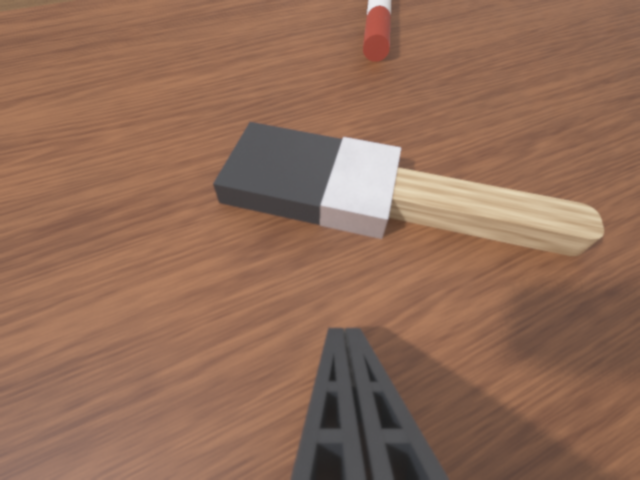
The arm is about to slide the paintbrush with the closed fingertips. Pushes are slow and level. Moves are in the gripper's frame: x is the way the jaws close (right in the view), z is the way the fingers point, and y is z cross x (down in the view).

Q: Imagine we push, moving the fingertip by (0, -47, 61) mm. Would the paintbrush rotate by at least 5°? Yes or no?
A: Yes

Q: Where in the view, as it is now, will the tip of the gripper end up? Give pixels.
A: (335, 170)

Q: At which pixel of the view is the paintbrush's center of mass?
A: (375, 188)

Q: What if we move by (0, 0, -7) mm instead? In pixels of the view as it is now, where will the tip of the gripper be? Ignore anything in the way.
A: (345, 362)

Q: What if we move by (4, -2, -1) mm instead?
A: (356, 344)
